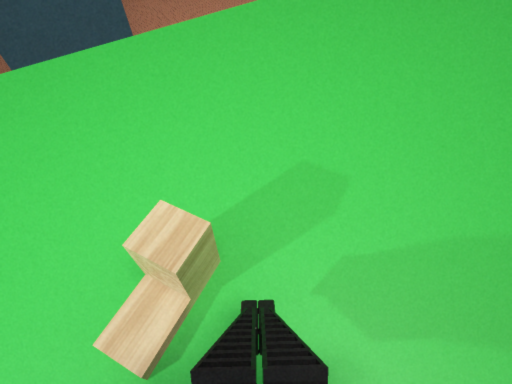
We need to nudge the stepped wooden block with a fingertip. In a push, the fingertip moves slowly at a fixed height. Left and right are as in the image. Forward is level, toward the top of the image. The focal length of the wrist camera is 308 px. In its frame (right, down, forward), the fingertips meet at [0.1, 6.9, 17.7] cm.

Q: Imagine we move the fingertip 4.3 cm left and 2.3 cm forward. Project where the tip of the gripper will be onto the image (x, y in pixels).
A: [188, 274]

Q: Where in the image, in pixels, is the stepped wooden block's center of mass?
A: [170, 269]

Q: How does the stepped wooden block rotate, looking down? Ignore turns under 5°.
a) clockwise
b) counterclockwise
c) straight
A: c

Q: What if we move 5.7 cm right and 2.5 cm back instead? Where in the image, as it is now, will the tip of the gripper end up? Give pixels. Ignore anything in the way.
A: [367, 361]

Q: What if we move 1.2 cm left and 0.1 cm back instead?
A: [237, 315]

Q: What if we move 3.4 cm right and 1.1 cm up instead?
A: [320, 306]

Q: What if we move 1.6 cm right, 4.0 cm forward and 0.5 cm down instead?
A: [281, 252]

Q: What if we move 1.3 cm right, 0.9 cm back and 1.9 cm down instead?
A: [279, 336]

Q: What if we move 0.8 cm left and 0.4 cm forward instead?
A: [244, 304]
